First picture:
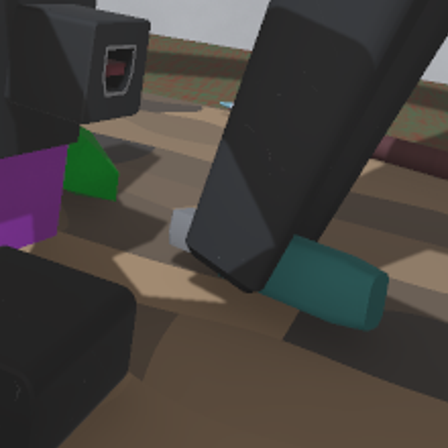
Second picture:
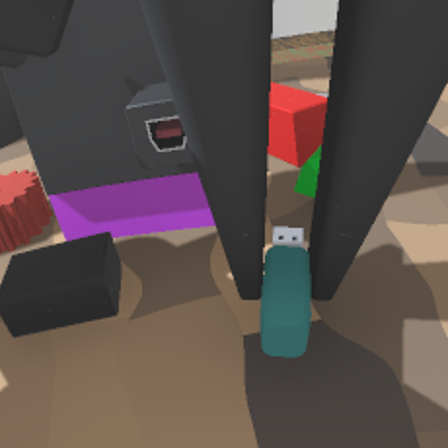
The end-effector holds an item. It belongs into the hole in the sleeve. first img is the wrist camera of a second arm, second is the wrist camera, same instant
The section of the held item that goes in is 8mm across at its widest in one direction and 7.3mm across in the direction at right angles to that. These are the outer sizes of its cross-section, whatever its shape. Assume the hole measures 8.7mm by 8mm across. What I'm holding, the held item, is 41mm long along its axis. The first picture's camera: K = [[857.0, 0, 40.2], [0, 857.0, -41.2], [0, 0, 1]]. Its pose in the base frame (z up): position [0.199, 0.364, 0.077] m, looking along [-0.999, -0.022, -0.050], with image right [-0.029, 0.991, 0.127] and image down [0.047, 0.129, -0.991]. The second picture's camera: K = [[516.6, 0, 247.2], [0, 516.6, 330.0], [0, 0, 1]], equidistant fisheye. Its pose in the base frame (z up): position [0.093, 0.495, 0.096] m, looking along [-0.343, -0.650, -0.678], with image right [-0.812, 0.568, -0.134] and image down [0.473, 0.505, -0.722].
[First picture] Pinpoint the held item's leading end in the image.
[179, 225]
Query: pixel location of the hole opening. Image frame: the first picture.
[118, 70]
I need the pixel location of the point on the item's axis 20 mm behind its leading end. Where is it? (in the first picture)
[267, 259]
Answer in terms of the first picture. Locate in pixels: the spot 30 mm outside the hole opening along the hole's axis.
[272, 109]
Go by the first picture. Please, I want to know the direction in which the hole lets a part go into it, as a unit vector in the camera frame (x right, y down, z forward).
[-0.77, -0.13, 0.62]
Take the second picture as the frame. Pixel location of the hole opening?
[167, 134]
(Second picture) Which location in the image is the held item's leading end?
[287, 237]
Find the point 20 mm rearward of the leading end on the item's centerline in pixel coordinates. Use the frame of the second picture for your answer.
[286, 281]
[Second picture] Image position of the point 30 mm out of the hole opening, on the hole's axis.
[143, 188]
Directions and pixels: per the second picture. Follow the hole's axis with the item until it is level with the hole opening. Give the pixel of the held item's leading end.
[287, 233]
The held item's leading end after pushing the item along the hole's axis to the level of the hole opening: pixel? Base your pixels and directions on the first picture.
[168, 221]
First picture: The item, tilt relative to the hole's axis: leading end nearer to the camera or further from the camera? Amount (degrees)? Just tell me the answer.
2 degrees further
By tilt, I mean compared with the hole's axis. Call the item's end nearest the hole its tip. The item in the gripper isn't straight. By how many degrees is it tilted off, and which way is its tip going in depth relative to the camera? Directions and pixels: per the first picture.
2°, tip away from the camera
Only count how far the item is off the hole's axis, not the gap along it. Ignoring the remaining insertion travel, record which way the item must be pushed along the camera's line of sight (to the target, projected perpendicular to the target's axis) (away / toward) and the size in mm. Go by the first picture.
Toward, 35.9 mm
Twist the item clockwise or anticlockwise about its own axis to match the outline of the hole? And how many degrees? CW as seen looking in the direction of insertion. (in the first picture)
8 degrees anticlockwise
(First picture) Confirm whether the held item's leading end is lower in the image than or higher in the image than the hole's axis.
lower
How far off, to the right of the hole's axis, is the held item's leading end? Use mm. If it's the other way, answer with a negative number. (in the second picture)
35.6
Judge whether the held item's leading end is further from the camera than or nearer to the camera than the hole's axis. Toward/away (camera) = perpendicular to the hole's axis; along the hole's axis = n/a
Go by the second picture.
further
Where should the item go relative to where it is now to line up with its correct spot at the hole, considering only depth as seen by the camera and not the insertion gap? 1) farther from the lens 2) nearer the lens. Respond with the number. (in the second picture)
2
